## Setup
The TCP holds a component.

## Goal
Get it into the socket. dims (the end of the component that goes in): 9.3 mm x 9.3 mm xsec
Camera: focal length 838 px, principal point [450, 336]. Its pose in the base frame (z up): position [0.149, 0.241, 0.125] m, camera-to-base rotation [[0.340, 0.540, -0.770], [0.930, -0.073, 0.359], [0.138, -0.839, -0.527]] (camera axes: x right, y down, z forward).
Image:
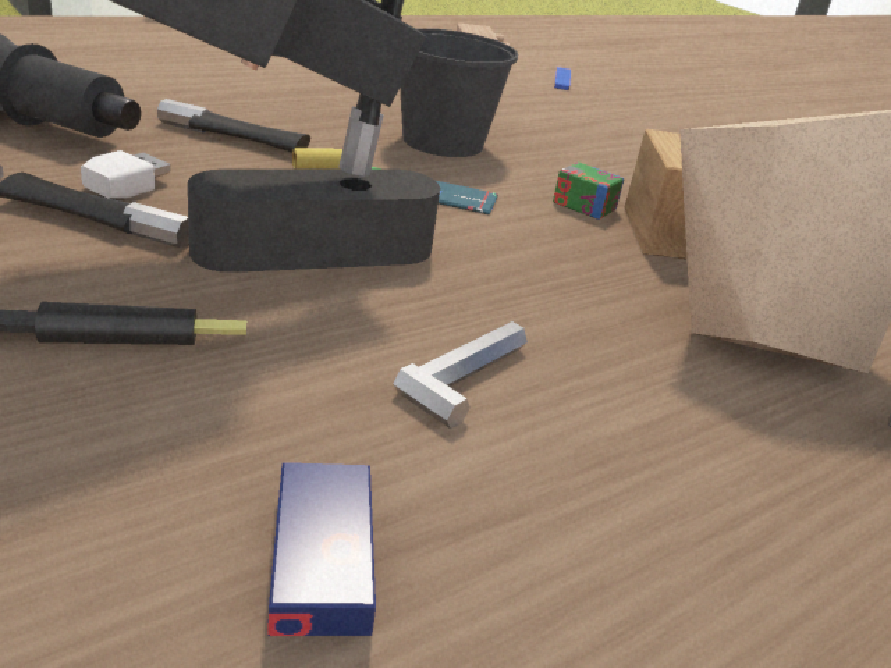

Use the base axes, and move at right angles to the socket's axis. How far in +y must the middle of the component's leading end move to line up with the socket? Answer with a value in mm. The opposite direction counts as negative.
0.3

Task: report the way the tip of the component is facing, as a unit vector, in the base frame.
[0.16, -0.19, -0.97]

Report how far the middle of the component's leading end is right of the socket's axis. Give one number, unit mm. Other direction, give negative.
-0.7

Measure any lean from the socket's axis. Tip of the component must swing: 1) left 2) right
2

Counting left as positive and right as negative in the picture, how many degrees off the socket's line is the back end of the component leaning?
-8°

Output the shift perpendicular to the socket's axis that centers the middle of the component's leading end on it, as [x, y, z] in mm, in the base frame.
[1.5, 0.3, 0.0]

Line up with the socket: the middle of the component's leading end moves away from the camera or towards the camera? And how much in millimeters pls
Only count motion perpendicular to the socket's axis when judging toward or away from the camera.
1.3 mm towards

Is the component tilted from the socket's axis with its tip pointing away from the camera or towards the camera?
towards

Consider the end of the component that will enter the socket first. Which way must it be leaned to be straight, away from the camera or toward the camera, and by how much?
Away from the camera, 12°
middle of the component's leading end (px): [354, 172]
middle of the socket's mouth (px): [355, 183]
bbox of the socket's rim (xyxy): [339, 177, 371, 190]
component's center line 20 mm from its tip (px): [368, 108]
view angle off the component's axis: 80 degrees
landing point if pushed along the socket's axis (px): [353, 182]
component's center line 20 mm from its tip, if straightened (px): [359, 109]
